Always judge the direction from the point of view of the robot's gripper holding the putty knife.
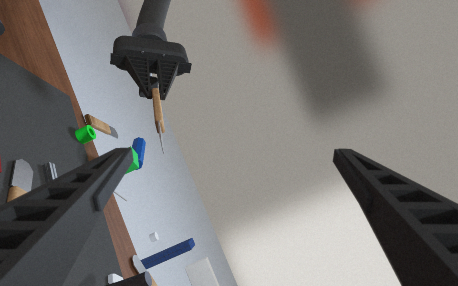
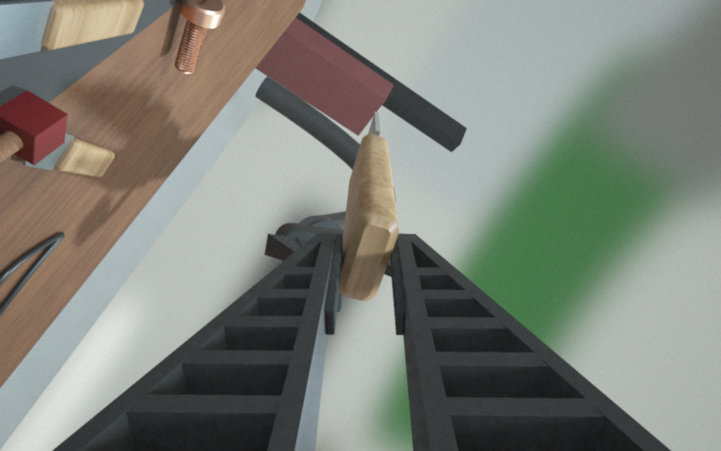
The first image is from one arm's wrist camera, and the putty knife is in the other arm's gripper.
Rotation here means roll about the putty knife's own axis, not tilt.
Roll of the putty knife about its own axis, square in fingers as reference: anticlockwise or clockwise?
clockwise

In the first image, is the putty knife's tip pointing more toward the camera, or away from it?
toward

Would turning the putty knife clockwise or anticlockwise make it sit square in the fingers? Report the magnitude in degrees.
anticlockwise, 16°
